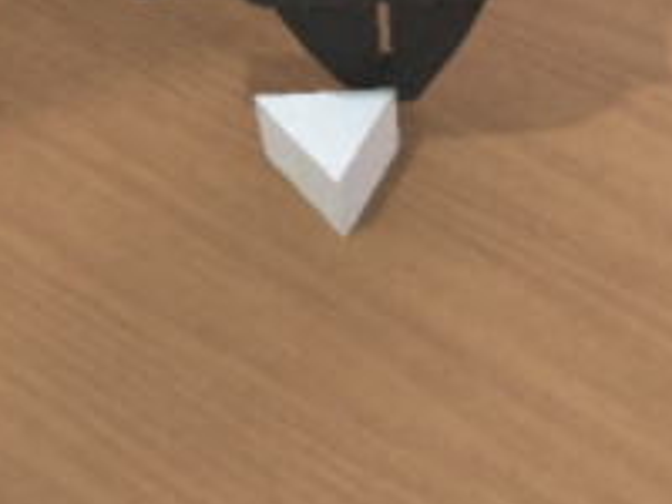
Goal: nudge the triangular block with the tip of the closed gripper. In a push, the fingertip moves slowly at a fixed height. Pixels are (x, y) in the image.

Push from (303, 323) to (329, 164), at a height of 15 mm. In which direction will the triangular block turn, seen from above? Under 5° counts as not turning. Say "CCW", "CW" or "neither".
CCW
